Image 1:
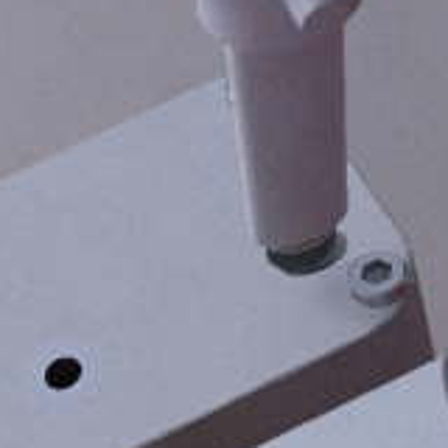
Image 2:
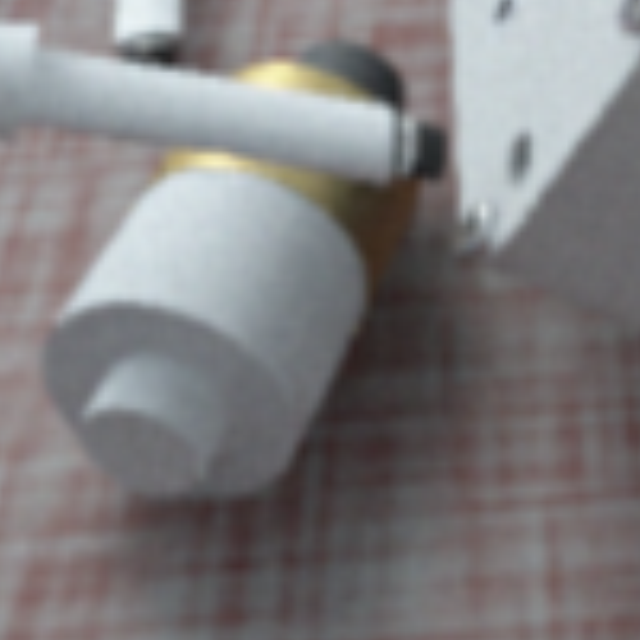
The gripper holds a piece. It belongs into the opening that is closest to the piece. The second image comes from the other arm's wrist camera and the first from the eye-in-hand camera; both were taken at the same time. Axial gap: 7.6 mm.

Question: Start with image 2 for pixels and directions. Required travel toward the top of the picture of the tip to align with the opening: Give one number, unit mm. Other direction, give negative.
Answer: 2.7

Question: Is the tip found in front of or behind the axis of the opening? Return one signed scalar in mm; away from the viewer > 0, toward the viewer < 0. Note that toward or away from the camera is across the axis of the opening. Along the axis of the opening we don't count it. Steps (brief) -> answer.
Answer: Image 2: tip at (441, 153), opening at (518, 161)
Image 1: tip at (301, 247), opening at (314, 251)
Let g be the gap along the axis, d the offset away from image 2's camera, and s the offset downward in image 2
s ≈ 2.7 mm
In image 2 it looks 8.8 mm out along the axis: 0.93 g + 0.36 d = 8.8
In image 1 it looks 0.8 mm out along the axis: 0.63 g - 0.57 d - 0.53 s = 0.8
Solving: g = 7.7 mm, d = 4.6 mm
=> 4.6

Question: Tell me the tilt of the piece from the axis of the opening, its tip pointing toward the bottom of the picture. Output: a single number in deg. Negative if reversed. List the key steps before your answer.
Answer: Tip at (441, 153)
30 mm back along its center line: (187, 111)
If it were straight, that would be at (207, 58)
The difference has a component of 58.0 px toward the bottom of the picture
At about 8.97 px/mm, that's 58.0 / 8.97 = 6.5 mm
Its back end leans asin(6.5 / 30) = 13° that way, so its tip points toward the top of the picture
=> -13

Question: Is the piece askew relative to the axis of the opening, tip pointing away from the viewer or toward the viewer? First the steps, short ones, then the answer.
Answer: If it were straight, the piece would be seen about 71° from end-on
It's seen about 76° from end-on
Its back end leans 76 - 71 = 5° away from the viewer, so its tip points toward the viewer
=> Toward

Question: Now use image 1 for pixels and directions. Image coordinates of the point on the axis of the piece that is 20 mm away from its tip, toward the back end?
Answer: (294, 154)

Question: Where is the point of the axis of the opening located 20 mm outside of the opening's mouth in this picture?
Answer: (280, 138)

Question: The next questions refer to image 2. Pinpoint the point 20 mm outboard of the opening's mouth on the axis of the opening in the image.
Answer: (367, 98)

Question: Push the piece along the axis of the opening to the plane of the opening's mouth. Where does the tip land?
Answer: (497, 176)

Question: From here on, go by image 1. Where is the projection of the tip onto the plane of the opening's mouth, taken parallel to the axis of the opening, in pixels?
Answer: (313, 288)

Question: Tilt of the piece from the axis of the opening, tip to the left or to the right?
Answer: Left

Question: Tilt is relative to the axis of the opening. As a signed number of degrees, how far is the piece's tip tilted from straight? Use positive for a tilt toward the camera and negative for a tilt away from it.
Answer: -12°
